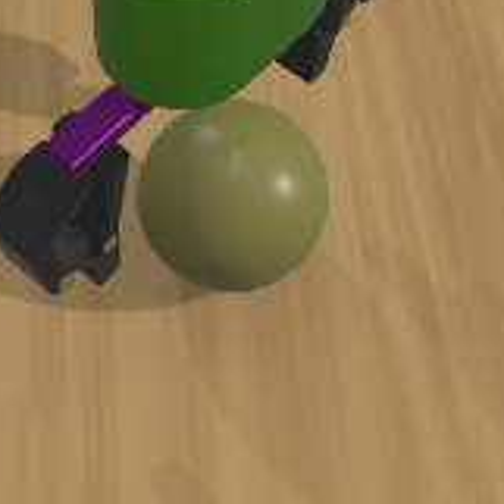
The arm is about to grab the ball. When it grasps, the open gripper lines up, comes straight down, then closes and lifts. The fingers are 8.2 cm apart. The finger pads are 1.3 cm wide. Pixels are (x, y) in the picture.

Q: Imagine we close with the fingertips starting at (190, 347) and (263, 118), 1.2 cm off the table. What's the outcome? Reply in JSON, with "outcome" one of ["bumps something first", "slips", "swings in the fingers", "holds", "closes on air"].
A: {"outcome": "holds"}
